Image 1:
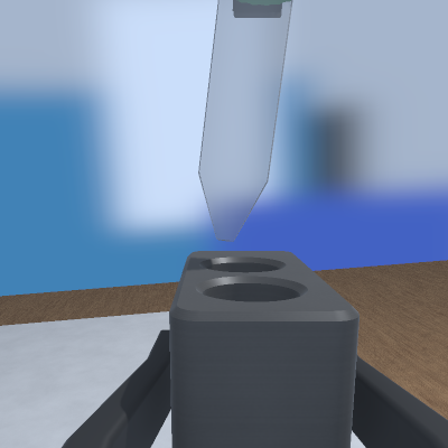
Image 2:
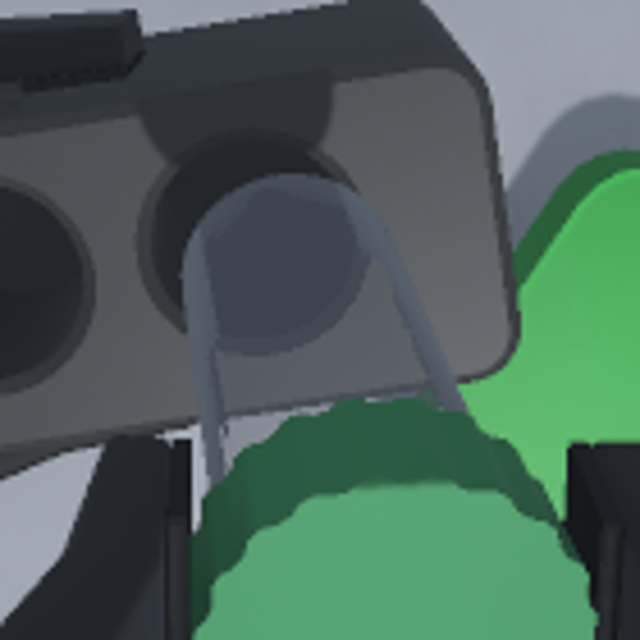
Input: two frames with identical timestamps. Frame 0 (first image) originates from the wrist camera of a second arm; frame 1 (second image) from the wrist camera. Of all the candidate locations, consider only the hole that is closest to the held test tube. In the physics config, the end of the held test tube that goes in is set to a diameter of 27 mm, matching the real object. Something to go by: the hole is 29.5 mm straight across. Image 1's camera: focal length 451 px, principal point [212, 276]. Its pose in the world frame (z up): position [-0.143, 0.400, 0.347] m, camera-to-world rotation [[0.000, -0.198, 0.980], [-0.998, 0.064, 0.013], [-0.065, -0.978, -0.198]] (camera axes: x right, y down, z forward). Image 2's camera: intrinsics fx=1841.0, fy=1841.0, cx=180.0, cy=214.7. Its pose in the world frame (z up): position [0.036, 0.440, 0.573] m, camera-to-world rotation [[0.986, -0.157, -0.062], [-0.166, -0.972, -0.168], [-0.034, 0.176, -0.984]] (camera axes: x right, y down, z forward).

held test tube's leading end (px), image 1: [225, 240]
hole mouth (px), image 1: [242, 263]
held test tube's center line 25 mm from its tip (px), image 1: [233, 175]
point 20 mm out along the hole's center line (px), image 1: [243, 211]
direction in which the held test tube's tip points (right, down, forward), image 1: [-0.12, 0.98, 0.14]
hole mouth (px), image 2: [252, 244]
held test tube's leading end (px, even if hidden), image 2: [270, 209]
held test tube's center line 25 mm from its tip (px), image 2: [290, 278]
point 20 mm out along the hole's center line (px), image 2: [254, 282]
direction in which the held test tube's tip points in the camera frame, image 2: [-0.05, -0.34, 0.94]
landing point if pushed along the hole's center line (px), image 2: [269, 195]
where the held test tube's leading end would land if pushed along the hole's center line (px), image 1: [225, 262]
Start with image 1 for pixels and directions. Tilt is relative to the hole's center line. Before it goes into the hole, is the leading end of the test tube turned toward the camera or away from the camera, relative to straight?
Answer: toward
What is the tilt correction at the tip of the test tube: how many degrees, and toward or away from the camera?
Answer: 4° away from the camera
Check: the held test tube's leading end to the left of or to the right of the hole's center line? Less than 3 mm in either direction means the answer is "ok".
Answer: left
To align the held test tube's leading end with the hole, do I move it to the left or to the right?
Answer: right
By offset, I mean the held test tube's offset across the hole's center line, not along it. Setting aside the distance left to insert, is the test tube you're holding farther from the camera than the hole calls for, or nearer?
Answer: Farther
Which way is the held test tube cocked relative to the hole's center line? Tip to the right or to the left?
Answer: left
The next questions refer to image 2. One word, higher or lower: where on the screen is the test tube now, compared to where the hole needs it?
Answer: higher
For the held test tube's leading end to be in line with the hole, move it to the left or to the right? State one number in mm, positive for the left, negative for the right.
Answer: +2.3
